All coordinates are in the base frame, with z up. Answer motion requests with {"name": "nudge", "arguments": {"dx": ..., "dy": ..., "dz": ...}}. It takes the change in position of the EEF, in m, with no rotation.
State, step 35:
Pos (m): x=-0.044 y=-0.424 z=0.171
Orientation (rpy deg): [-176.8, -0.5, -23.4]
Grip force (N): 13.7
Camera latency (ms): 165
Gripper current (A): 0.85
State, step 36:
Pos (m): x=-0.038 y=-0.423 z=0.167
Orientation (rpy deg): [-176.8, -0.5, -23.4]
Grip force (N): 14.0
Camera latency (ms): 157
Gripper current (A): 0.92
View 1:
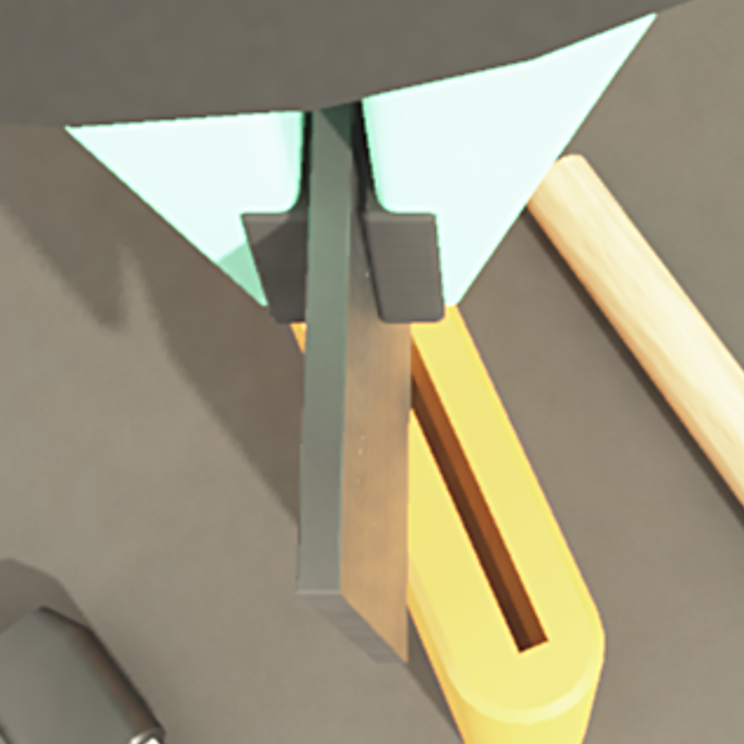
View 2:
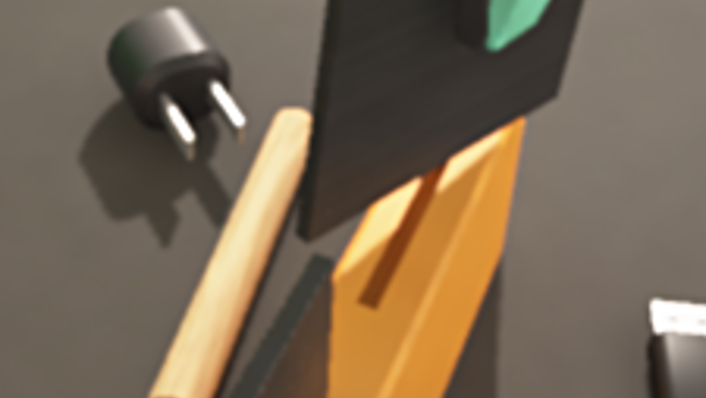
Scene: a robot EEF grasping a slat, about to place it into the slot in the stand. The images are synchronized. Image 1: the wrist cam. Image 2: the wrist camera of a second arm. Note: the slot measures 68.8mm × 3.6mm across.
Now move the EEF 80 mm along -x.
{"name": "nudge", "arguments": {"dx": -0.080, "dy": 0.000, "dz": 0.000}}
